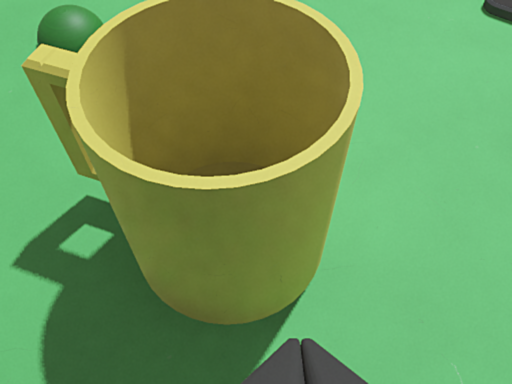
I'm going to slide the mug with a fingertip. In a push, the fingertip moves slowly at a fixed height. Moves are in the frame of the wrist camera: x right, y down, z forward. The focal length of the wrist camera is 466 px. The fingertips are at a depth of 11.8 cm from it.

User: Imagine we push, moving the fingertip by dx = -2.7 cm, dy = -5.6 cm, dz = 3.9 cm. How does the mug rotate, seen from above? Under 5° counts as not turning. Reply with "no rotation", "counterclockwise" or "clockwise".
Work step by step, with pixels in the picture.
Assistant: The push goes from [299, 355] to [209, 149].
In the picture, it goes mostly up.
The center of mass is at [211, 177]. Projected to the push's height, it's at [206, 135].
The push's line passes through the center of mass.
Pushing up, through the center of mass, slides it with almost no turn.
Answer: no rotation
